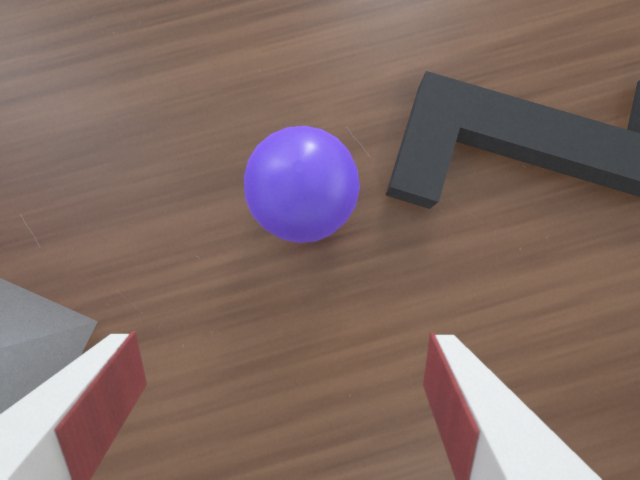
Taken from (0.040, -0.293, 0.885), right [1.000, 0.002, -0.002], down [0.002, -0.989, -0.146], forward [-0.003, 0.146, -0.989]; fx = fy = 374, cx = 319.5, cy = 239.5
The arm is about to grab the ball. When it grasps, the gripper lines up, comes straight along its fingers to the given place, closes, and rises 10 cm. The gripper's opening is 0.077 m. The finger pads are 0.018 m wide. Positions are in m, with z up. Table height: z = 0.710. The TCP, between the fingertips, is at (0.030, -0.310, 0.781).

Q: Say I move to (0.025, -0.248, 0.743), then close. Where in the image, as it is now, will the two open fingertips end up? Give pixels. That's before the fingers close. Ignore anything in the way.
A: (184, 179) and (379, 179)

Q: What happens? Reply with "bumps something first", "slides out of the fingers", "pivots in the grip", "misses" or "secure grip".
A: secure grip
